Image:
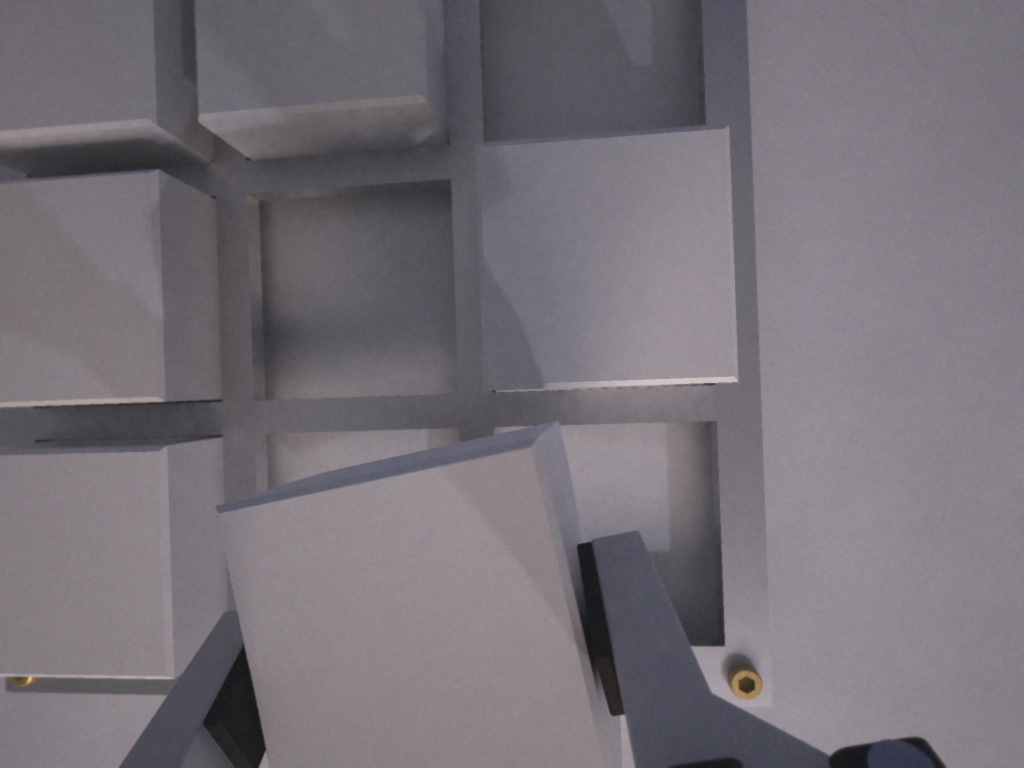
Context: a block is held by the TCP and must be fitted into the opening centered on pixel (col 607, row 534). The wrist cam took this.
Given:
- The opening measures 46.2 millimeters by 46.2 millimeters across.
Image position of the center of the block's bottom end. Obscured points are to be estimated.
(464, 571)
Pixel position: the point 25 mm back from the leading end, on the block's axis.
(415, 635)
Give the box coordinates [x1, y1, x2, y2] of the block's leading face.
[329, 427, 611, 707]
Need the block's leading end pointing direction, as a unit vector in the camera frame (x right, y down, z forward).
[0.17, 0.00, 0.98]
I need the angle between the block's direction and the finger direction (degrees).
26°
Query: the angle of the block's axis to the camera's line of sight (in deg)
24°
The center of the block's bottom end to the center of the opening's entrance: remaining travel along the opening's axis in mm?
19.8 mm
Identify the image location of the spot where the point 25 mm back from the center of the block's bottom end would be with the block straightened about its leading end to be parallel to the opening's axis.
(429, 635)
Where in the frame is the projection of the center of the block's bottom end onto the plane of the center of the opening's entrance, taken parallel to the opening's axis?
(480, 540)
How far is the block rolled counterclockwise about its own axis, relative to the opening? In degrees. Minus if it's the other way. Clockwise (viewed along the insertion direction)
11
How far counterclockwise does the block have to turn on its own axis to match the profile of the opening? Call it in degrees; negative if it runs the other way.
-11
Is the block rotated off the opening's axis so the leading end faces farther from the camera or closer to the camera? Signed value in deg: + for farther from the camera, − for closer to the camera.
-1
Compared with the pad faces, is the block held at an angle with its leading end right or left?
Right
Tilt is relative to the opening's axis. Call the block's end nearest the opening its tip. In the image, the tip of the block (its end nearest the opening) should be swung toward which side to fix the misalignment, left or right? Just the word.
left
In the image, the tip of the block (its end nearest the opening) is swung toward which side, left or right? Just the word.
right
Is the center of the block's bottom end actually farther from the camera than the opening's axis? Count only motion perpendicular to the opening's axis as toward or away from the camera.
Yes
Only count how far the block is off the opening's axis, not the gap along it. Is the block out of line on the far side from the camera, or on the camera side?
On the far side from the camera, 5.4 mm.
